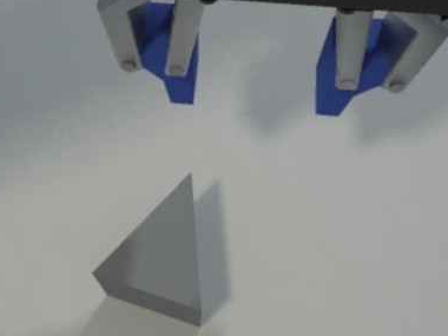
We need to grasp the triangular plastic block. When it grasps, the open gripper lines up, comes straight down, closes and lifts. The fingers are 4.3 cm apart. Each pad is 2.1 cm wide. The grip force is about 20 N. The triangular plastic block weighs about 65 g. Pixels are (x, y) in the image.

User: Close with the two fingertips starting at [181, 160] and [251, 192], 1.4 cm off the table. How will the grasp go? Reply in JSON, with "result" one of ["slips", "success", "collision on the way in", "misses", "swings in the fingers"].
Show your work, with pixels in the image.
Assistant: Way in: clear.
Between the pads: nothing. They close 0.6 cm to the side of it.
Answer: {"result": "misses"}
